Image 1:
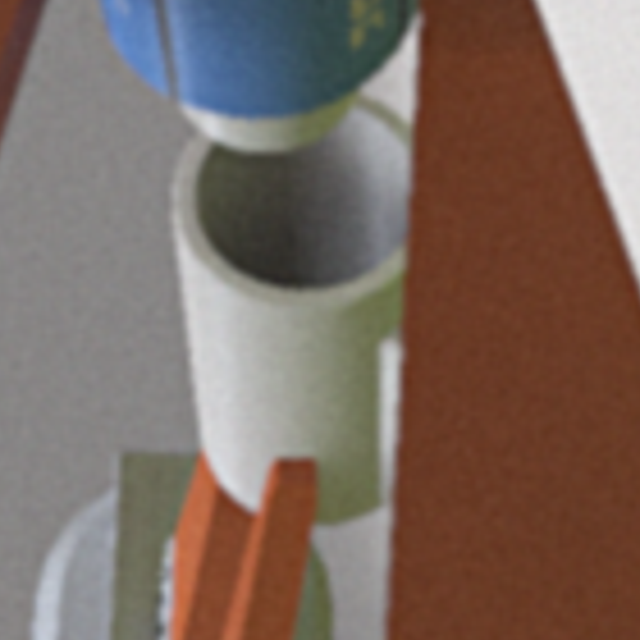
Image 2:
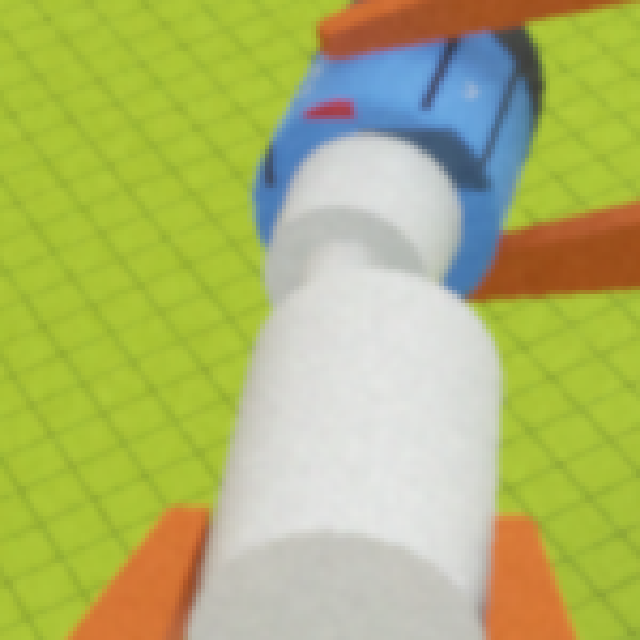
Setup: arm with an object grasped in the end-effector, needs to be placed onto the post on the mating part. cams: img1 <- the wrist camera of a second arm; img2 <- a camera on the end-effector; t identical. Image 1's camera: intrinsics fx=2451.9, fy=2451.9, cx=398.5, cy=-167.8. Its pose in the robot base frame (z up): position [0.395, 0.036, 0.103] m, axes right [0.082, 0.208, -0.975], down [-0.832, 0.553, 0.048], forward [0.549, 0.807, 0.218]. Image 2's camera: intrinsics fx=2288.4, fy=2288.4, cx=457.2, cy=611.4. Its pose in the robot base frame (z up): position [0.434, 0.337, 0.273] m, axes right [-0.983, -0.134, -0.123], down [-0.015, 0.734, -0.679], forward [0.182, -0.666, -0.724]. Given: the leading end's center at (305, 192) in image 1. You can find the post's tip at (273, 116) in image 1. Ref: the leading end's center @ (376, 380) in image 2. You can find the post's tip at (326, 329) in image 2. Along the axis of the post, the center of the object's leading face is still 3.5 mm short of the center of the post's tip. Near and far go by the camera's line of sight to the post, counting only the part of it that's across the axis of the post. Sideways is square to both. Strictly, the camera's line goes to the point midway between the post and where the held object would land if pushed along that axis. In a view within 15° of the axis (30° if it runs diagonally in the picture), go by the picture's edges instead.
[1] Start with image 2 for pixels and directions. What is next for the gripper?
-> Swing the object's back end 6° left and 2° away from the camera, pivoting on its leading end. Shift the object 0.53 cm left and 0.06 cm toward the camera. Then push it straight on.
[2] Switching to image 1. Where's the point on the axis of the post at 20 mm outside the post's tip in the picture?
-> (282, 225)
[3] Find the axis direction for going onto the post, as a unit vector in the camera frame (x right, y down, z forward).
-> [0.00, -0.55, -0.83]
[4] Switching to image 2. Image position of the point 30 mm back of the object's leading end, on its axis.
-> (345, 593)
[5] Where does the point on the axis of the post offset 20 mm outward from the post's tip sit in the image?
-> (271, 456)
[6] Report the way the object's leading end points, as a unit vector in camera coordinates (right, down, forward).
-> [0.04, -0.58, 0.81]
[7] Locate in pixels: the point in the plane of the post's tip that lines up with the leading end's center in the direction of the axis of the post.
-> (383, 359)
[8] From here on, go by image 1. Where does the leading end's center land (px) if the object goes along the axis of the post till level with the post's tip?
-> (304, 172)
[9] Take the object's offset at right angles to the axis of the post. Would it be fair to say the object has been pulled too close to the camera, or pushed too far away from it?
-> pulled
